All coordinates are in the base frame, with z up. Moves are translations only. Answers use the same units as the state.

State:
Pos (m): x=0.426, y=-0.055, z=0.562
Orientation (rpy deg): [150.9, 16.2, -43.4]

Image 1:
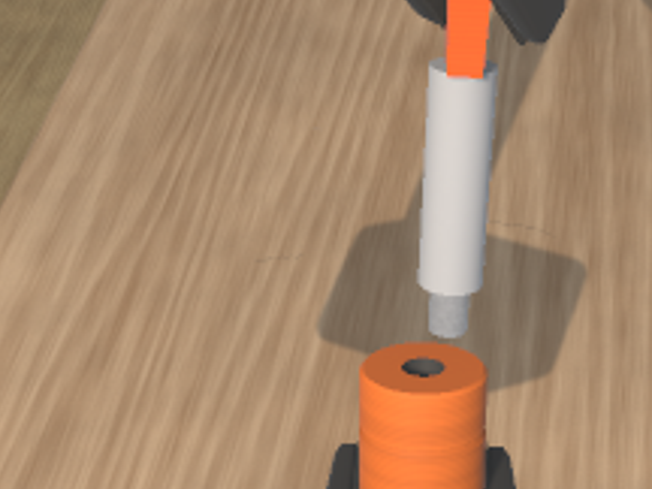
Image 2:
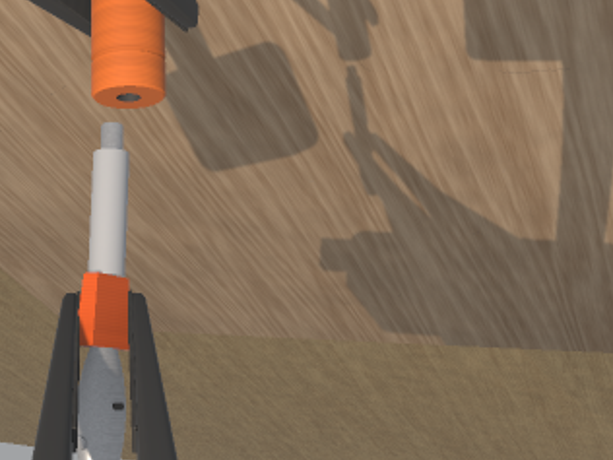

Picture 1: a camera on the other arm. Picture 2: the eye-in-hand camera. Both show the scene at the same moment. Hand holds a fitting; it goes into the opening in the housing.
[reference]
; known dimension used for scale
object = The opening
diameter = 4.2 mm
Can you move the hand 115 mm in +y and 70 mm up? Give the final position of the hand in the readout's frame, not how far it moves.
x=0.426, y=0.060, z=0.632
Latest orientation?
[150.9, 16.2, -43.4]
